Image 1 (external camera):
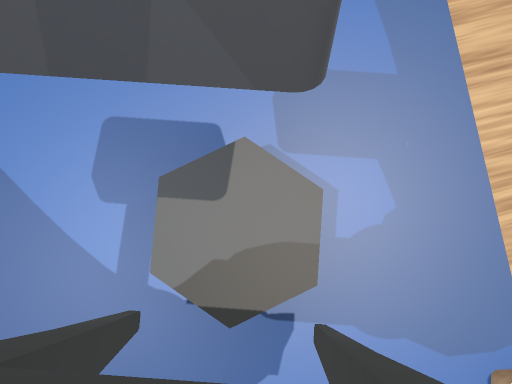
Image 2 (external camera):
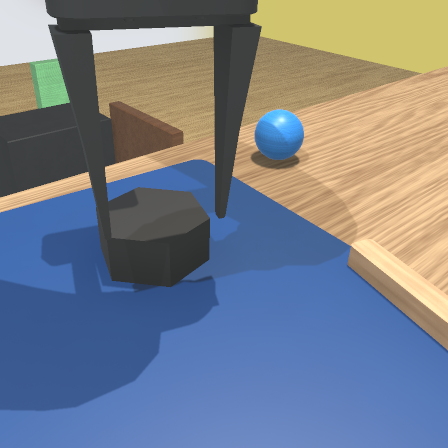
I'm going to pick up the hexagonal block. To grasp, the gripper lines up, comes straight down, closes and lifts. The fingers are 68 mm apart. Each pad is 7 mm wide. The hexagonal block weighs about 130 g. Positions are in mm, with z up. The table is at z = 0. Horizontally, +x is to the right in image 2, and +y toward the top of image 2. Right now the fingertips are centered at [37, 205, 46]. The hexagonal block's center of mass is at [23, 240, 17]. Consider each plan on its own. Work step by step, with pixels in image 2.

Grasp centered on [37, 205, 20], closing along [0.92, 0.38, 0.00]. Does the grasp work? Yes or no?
Open fingertips: [114, 271] and [216, 249]
Their height above the table: 20 mm
Way in: clear.
The fingers overlap it by 15 mm from their tips.
They meet a corner or a slope.
That's too steep for friction to hold.
Answer: No

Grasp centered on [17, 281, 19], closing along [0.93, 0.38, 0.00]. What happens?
Open fingertips: [107, 210] and [193, 196]
Their height above the table: 19 mm
Way in: clear.
The fingers overlap it by 15 mm from their tips.
They meet a corner or a slope.
That's too steep for friction to hold.
Answer: It slips out as the fingers close.

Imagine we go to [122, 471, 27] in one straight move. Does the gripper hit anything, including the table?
Path of the gripper's tip: [166, 226] to [267, 116]
Height above the table: 46 mm to 27 mm
After 184 mm, a finger hits the ball at [278, 132].
Answer: Yes.

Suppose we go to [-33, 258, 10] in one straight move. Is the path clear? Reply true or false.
Path of the gripper's tip: [166, 226] to [81, 226]
Height above the table: 46 mm to 10 mm
After 30 mm, a finger hits the hexagonal block at [186, 219].
Answer: false
